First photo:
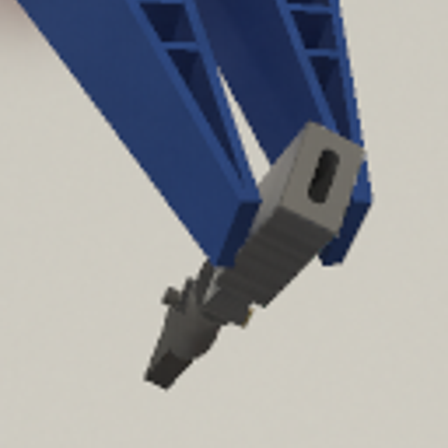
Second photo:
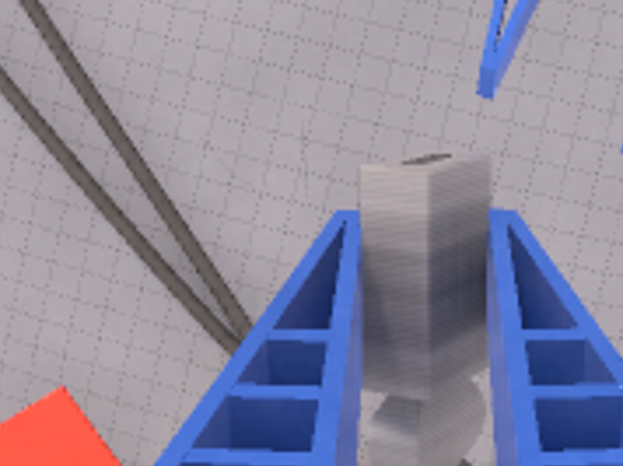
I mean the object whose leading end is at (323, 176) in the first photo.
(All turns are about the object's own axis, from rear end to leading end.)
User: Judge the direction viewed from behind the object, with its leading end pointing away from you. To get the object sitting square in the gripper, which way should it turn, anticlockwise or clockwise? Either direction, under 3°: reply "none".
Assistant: Clockwise

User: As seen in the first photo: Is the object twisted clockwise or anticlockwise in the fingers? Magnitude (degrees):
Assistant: Clockwise, 30°
